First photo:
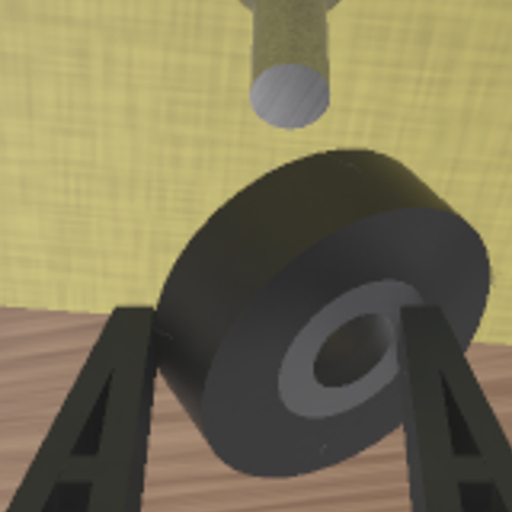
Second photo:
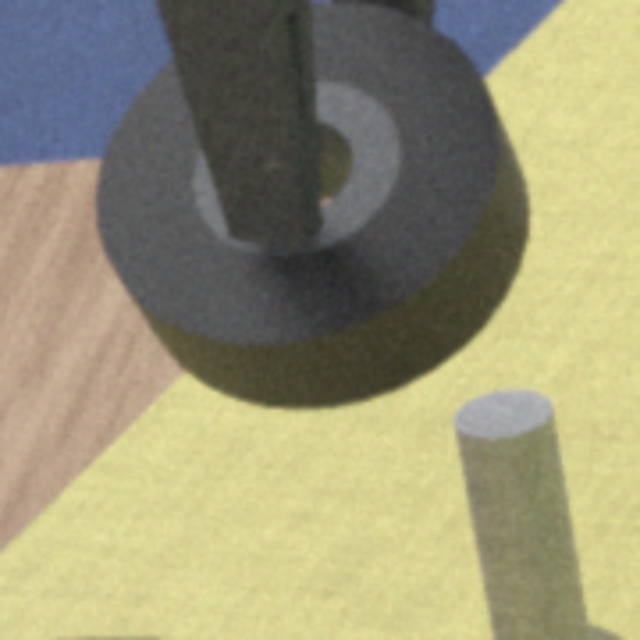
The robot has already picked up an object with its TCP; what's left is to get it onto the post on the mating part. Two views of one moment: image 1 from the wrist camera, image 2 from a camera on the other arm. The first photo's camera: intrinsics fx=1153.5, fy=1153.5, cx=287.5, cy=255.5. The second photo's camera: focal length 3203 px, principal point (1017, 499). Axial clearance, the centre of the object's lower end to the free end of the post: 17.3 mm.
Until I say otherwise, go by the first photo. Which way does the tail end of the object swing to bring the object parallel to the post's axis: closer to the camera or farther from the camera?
farther

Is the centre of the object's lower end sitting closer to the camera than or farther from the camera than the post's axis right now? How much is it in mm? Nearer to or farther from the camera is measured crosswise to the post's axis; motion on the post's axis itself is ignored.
12.5 mm farther

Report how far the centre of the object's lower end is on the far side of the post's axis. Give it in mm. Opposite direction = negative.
12.5

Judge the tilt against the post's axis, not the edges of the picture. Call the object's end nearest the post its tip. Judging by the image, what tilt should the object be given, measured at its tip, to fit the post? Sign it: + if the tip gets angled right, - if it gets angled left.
31°

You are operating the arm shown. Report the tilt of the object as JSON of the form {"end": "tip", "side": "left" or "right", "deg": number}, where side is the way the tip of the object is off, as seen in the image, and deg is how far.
{"end": "tip", "side": "left", "deg": 31}

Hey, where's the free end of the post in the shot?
(290, 97)

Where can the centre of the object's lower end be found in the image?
(294, 283)

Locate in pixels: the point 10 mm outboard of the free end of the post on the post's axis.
(290, 153)

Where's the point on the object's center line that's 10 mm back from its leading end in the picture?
(343, 340)

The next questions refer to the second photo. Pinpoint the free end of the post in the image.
(503, 413)

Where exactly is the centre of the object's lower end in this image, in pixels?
(337, 243)

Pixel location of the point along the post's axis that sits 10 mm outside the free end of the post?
(486, 315)

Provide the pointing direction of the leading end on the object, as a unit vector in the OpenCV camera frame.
[0.10, 0.48, 0.87]

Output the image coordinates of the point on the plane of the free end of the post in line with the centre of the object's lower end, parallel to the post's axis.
(371, 414)

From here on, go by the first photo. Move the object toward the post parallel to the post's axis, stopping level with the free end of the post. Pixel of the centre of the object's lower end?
(294, 181)

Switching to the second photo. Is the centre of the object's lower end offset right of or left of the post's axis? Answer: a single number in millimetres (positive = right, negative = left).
-11.7

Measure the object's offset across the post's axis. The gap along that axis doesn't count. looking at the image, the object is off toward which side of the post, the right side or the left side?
the left side
